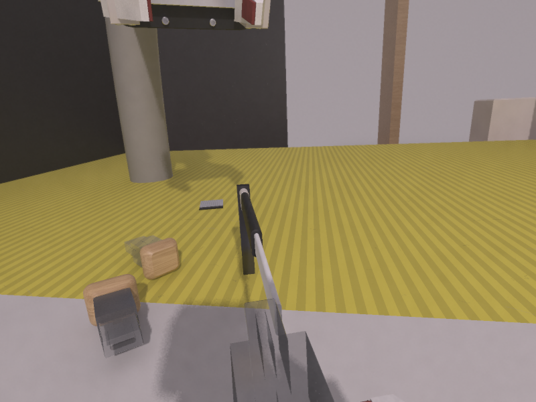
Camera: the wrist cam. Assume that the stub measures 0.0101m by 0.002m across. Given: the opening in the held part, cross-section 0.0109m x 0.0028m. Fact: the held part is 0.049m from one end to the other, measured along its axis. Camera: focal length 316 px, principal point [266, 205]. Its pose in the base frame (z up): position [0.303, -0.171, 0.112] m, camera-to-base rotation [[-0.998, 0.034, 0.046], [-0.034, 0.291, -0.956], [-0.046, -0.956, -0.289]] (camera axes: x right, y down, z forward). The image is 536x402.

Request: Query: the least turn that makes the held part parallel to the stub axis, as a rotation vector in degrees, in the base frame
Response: [0, 0, -1]
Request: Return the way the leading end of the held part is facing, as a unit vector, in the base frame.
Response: [0.19, -0.98, 0.00]
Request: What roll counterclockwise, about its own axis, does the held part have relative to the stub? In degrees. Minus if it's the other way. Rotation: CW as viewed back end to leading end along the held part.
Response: 1.6
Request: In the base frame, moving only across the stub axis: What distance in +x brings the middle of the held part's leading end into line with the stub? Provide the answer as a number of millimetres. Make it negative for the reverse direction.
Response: -4.8
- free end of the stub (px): [278, 319]
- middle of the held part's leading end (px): [261, 326]
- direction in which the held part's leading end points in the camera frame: [-0.15, -0.28, 0.95]
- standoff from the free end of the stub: 1.9 mm
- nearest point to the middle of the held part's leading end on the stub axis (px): [279, 324]
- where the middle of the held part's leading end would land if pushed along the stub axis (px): [260, 322]
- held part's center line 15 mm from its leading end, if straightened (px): [270, 370]
